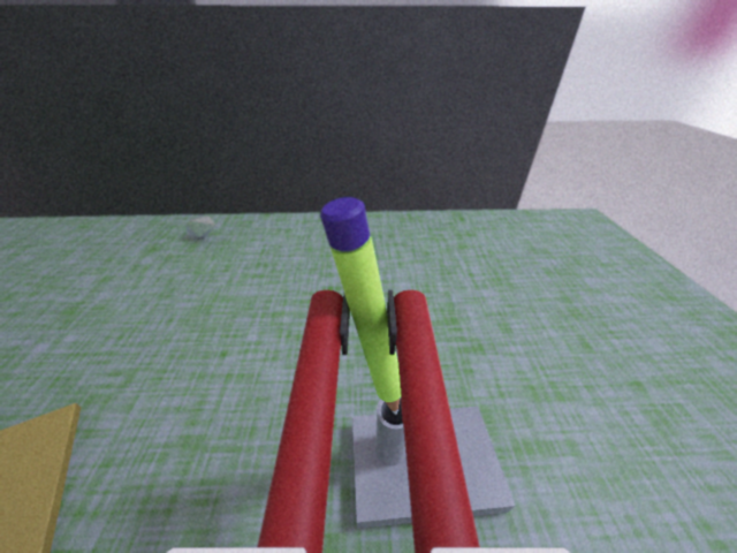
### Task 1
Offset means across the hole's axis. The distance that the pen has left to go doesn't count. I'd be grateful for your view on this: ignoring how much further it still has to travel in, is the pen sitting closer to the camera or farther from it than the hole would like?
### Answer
closer
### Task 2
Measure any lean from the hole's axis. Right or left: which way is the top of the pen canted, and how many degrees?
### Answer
Left, 11 degrees
